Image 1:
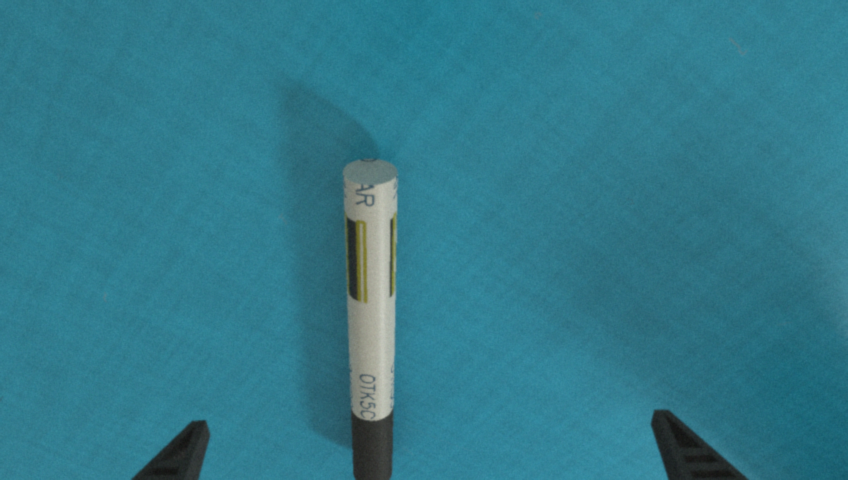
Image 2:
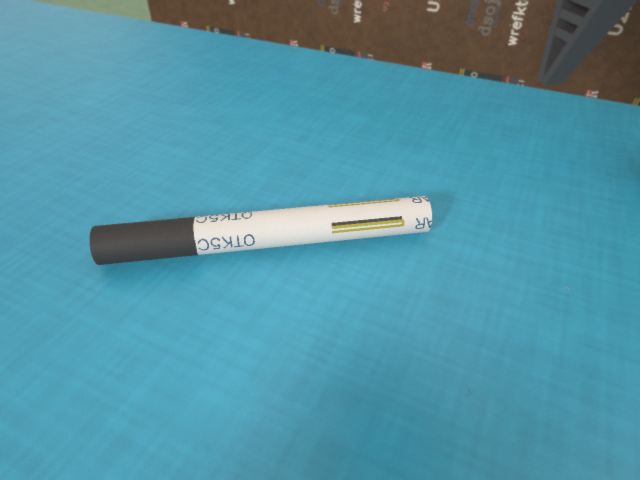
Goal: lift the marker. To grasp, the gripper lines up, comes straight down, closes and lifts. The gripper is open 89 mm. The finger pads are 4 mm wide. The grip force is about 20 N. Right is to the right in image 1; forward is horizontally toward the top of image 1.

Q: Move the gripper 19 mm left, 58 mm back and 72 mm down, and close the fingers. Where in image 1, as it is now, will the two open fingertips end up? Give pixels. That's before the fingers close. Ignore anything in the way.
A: (235, 373) and (500, 366)

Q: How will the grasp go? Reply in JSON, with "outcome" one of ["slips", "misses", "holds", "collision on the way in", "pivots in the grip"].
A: {"outcome": "misses"}

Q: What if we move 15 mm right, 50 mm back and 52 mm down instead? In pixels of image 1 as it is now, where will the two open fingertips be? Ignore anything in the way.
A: (328, 400) and (619, 393)

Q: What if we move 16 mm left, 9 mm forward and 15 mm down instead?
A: (143, 345) and (566, 335)

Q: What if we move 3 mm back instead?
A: (209, 436) and (648, 426)
